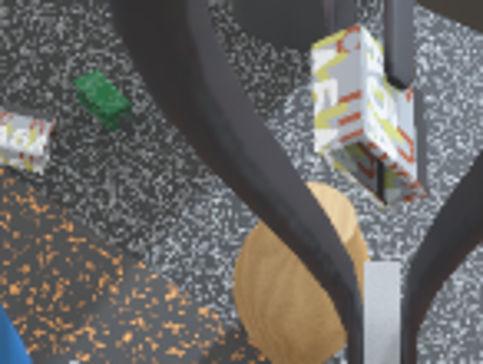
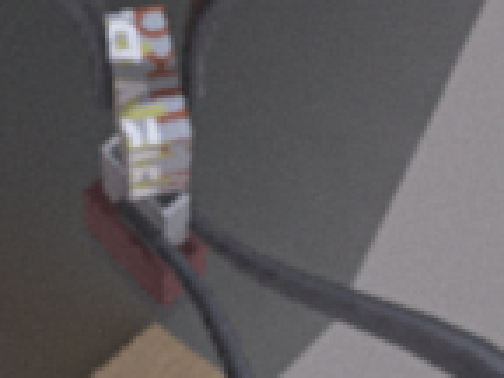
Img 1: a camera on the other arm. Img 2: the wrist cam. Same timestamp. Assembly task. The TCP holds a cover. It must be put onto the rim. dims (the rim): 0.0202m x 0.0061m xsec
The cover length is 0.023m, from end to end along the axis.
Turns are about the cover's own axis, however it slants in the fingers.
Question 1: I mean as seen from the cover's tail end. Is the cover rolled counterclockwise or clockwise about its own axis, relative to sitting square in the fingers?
Counterclockwise
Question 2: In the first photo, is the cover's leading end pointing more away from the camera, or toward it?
Toward
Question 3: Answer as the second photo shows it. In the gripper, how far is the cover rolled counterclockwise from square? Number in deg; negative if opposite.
11
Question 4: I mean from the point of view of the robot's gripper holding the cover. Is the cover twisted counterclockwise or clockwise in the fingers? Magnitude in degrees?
11° counterclockwise
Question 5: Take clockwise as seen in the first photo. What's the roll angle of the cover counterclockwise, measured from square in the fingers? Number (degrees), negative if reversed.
-11
